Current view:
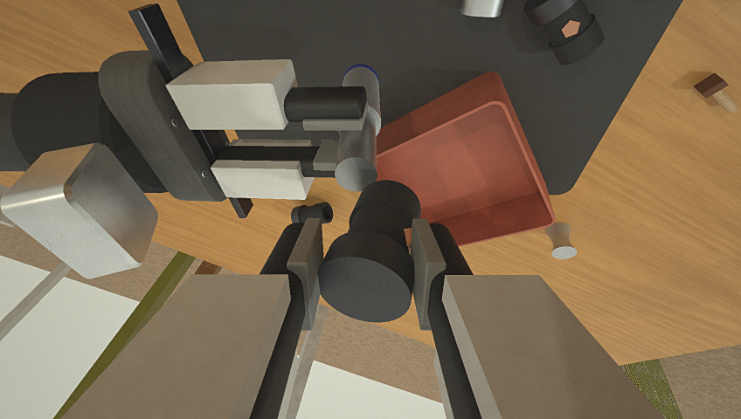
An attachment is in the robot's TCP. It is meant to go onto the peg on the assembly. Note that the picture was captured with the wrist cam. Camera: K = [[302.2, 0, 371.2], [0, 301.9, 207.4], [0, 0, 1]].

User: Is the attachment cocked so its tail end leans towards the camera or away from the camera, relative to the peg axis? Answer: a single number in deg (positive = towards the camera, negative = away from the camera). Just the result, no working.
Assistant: 6.4

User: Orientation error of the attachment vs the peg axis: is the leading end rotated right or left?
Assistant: Right

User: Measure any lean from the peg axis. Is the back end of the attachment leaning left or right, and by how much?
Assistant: Left, 13.6°

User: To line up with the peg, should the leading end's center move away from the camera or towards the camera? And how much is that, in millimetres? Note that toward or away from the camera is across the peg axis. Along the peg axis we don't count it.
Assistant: Towards, 13 mm

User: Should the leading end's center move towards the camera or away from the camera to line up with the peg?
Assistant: Towards
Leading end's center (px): (389, 206)
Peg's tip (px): (356, 175)
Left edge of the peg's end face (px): (334, 175)
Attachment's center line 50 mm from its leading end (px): (363, 288)
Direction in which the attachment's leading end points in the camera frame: [0.23, -0.58, 0.78]
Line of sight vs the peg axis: 36.6°
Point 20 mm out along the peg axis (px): (354, 203)
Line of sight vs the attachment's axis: 37.2°
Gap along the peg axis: 8 mm
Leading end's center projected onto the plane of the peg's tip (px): (388, 195)
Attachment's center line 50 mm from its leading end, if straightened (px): (396, 300)
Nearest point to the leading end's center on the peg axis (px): (355, 186)
